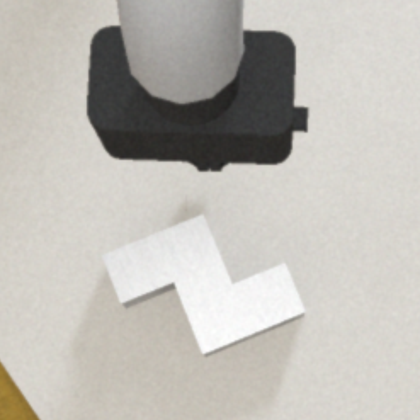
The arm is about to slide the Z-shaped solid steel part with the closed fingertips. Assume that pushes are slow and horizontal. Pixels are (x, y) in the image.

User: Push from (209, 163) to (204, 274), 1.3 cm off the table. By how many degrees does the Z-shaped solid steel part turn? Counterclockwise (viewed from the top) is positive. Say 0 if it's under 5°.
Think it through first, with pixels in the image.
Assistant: In the image, it goes mostly down.
The center of mass is at (204, 286).
The push's line passes through the center of mass.
Pushing down, through the center of mass, slides it with almost no turn.
Answer: 0
